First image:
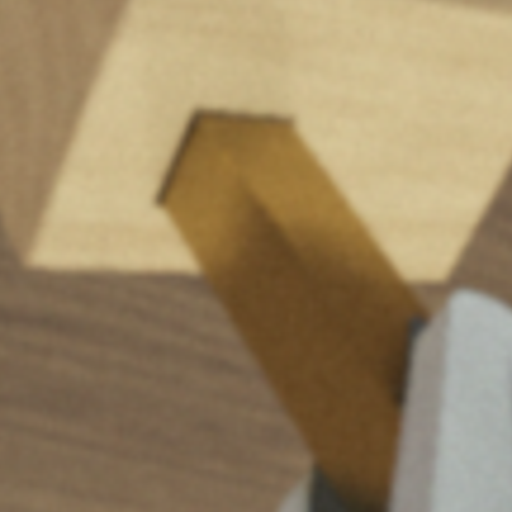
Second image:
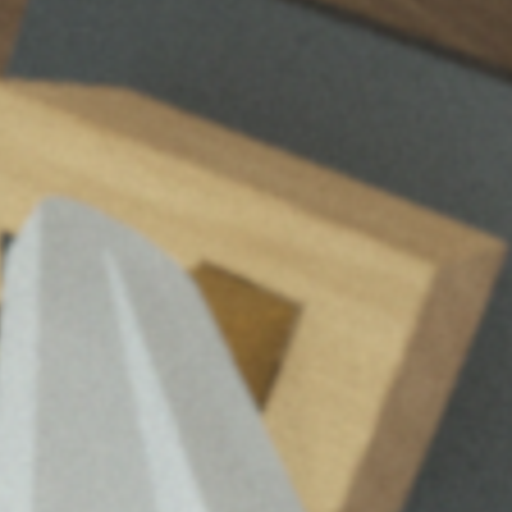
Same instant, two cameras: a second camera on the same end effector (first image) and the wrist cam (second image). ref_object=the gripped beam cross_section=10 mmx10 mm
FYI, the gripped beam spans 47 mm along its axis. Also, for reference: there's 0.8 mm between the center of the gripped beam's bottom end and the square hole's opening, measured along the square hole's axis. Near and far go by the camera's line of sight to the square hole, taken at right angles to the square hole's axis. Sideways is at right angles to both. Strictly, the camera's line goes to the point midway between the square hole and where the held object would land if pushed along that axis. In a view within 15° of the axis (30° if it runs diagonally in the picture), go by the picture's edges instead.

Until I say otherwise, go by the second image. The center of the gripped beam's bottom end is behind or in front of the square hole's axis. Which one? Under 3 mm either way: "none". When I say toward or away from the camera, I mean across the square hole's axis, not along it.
none
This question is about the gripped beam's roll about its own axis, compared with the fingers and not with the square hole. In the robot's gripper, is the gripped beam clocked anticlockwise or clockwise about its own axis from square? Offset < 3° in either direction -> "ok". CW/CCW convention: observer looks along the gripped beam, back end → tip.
Anticlockwise
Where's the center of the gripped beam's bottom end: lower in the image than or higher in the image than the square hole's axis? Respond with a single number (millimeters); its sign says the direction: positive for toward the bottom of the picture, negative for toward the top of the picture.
-0.1
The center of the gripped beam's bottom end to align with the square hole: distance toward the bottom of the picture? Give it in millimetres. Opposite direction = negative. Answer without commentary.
0.1
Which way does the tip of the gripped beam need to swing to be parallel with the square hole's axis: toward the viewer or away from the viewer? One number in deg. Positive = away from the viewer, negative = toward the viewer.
0
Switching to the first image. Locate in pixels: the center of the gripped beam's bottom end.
(229, 167)
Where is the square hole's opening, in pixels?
(224, 161)
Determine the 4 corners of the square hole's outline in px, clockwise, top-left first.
(193, 106), (298, 117), (252, 212), (150, 207)
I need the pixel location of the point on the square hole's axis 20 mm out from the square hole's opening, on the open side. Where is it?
(323, 312)
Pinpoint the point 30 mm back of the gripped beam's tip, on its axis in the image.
(387, 405)
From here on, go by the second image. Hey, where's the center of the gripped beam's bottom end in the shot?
(228, 336)
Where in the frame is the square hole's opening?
(232, 336)
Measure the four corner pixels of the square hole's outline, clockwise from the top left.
(201, 257), (307, 304), (263, 415), (160, 366)
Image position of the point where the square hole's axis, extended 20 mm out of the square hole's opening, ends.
(144, 363)
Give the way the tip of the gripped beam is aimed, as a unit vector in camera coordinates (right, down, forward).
[0.53, 0.01, 0.85]
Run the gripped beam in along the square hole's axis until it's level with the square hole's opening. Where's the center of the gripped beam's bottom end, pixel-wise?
(231, 335)
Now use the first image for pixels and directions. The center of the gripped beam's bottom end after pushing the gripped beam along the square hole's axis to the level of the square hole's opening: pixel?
(225, 161)
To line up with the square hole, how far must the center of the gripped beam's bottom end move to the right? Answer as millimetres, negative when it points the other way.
-0.1
